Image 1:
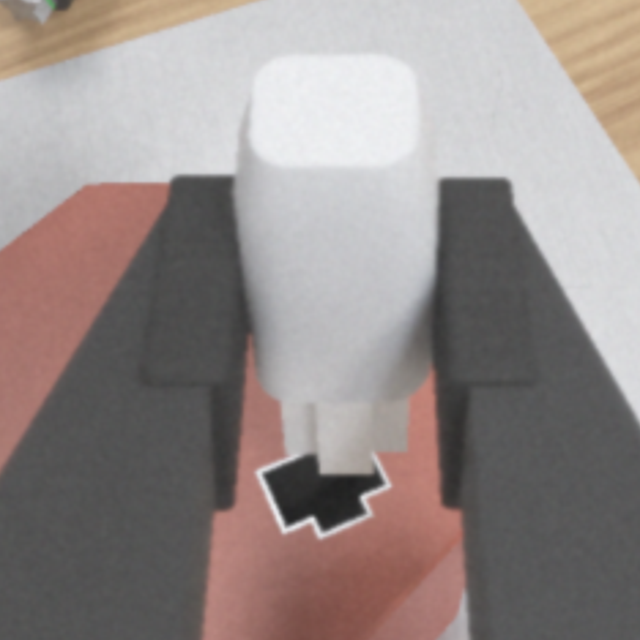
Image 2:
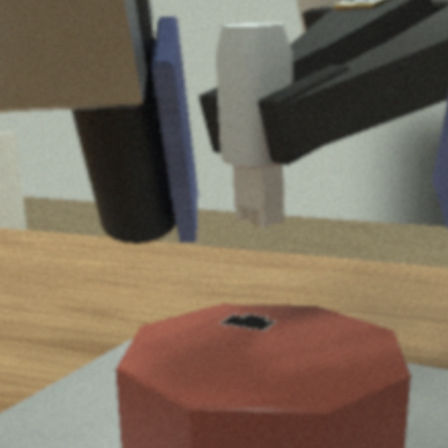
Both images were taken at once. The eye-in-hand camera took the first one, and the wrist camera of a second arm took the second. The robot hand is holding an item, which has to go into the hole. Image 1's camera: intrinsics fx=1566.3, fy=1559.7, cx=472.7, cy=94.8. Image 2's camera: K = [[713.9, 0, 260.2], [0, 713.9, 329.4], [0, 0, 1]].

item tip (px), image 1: (347, 424)
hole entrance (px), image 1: (323, 479)
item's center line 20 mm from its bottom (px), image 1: (342, 306)
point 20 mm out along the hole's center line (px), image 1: (325, 398)
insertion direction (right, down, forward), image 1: [-0.09, 0.61, 0.79]
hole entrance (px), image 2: (247, 322)
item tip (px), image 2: (259, 220)
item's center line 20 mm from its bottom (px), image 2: (256, 140)
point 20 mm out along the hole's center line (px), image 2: (247, 247)
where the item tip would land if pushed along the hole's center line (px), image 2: (259, 315)
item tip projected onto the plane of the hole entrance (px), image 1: (341, 527)
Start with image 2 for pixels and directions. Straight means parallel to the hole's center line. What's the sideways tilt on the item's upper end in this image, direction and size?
Left, 2°
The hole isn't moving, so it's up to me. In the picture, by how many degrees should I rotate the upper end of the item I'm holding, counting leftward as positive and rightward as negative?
-2°
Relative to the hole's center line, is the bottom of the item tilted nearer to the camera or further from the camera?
further
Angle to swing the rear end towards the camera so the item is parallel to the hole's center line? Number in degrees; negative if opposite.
-5
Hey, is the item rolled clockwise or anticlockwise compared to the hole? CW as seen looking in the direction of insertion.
clockwise
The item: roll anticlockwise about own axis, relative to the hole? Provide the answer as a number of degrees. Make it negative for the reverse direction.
-25
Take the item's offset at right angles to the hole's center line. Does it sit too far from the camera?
Yes.
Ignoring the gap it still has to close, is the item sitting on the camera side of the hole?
No
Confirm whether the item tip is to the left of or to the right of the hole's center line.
right
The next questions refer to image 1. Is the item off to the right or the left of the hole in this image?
The right
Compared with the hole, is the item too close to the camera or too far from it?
Too close
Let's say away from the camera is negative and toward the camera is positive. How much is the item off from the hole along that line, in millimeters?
+6 mm
